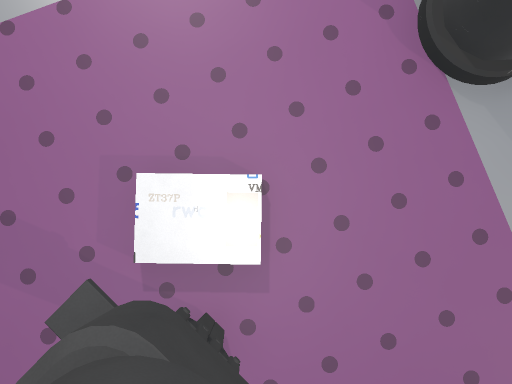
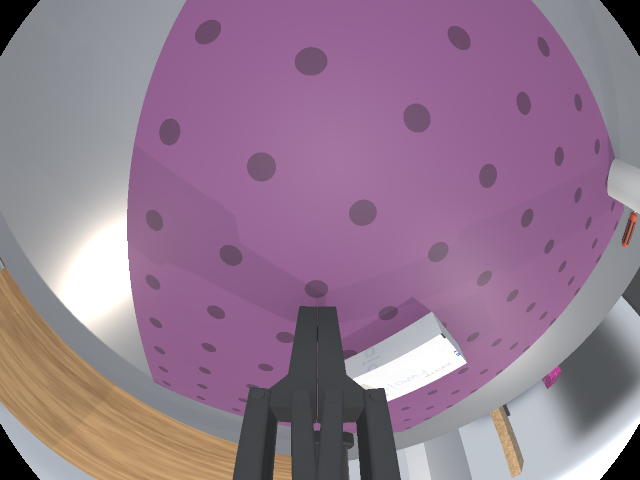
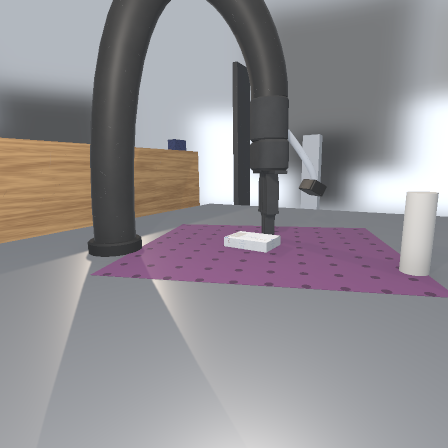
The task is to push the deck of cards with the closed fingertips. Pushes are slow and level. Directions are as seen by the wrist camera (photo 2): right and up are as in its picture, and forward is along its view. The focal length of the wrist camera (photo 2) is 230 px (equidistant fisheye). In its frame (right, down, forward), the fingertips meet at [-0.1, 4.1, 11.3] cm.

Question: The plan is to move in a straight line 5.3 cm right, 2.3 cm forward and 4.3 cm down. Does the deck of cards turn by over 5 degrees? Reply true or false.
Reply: false

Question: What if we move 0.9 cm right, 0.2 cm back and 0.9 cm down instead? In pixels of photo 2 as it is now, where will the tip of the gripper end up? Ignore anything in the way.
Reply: [335, 337]
